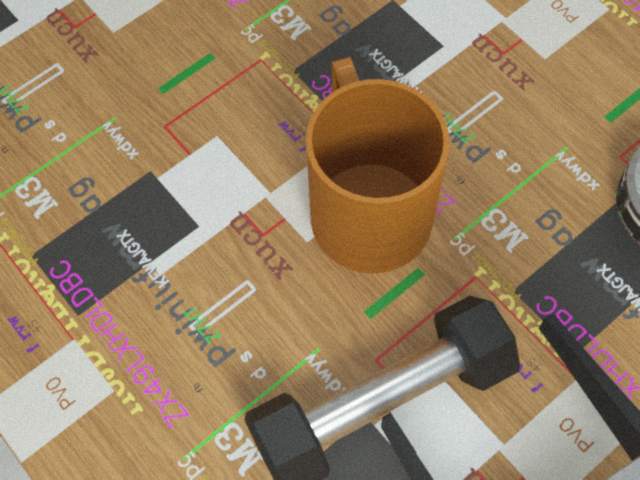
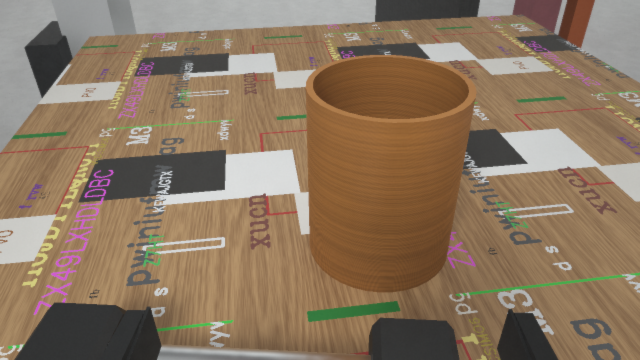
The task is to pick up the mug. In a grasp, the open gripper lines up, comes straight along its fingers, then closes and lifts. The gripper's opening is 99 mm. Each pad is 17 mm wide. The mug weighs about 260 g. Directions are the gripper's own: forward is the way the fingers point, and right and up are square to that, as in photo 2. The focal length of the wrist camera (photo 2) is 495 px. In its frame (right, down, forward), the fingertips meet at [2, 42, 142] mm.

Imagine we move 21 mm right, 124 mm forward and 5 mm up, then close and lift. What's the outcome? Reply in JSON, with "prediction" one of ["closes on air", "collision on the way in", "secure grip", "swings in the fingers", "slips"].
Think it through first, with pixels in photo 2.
Open fingertips: [271, 115] and [474, 115]
Their height above the table: 93 mm
Way in: clear.
The fingers overlap it by 28 mm from their tips.
Width at the pads: 76 mm
Once gripped, the pads press on it about 20° from head-on.
Weight: about 260 g
Center of mass: [383, 176]
The pads can hold that.
Answer: {"prediction": "secure grip"}

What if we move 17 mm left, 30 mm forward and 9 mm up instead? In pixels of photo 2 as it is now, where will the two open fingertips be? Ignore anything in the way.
[126, 235] and [428, 236]

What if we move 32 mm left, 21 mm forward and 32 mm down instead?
[102, 338] and [378, 340]

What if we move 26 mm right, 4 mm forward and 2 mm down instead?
[247, 319] and [585, 321]

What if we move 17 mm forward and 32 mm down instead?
[187, 349] and [470, 351]

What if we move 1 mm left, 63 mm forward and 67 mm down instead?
[220, 312] and [431, 314]
